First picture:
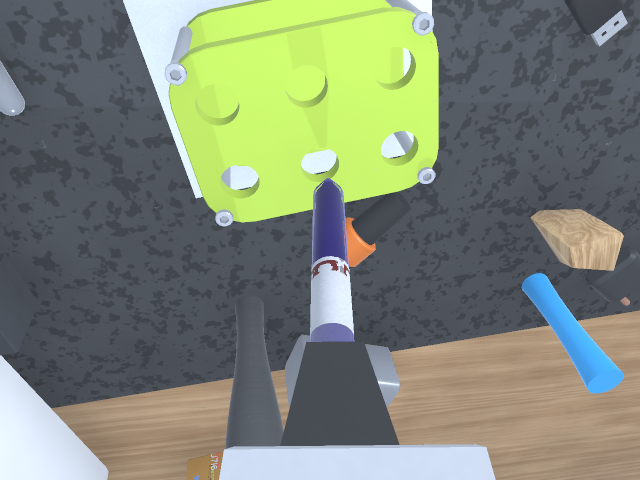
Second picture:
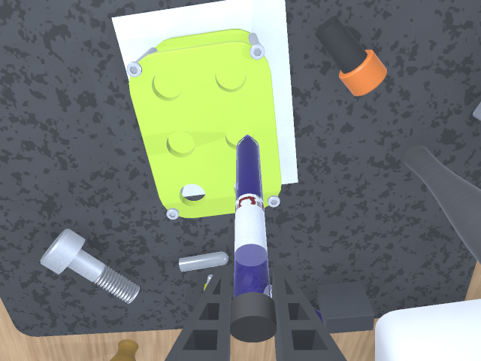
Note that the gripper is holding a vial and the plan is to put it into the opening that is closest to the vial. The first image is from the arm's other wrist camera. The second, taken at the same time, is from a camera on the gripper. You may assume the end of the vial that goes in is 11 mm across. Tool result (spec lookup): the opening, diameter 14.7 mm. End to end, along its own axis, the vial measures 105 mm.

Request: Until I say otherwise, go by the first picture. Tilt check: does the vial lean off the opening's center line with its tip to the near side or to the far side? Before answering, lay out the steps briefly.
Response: Tip at (328,181)
50 mm back along its center line: (330,266)
If it were straight, that would be at (354,267)
The difference has a component of 6.3 px to the near side
At about 2.52 px/mm, that's 6.3 / 2.52 = 2.5 mm
Its back end leans asin(2.5 / 50) = 3° that way, so its tip points to the far side
So: far side

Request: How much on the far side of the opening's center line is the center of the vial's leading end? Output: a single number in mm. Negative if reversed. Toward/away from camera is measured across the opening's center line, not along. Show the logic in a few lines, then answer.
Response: The first picture: tip at (328,181), opening at (320,165)
The second picture: tip at (247,137), opening at (239,137)
Let g be the gap along the axis, d the offset away from the first picture's camera, and s the offset to the right in the first picture
s ≈ 1.1 mm
In the first picture it looks 6.5 mm out along the axis: 0.5 g + 0.87 d - 0.01 s = 6.5
In the second picture it looks 4.0 mm across the axis (right is positive): 0.98 d - 0.21 s = 4.0
Solving: g = 5.5 mm, d = 4.3 mm
So: 4.3

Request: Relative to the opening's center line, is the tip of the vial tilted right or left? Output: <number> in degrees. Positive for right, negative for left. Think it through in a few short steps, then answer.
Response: Tip at (328,181)
50 mm back along its center line: (330,266)
If it were straight, that would be at (354,267)
The difference has a component of 22.9 px left
At about 3.38 px/mm, that's 22.9 / 3.38 = 6.8 mm
Its back end leans asin(6.8 / 50) = 8° that way, so its tip points right
So: 8
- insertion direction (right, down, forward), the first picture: [-0.14, -0.60, 0.79]
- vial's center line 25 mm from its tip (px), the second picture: (248,165)
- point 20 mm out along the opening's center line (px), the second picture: (240,153)
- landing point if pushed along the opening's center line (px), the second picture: (247,133)
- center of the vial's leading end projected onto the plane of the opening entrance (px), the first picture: (325,173)
